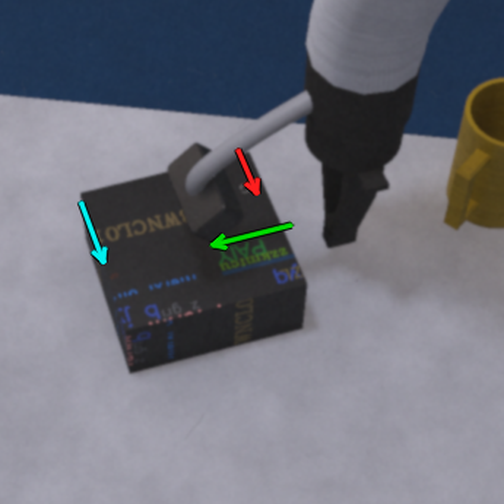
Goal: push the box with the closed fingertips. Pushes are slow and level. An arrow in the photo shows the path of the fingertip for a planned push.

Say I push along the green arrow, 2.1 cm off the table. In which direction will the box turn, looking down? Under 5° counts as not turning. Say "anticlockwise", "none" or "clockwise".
anticlockwise
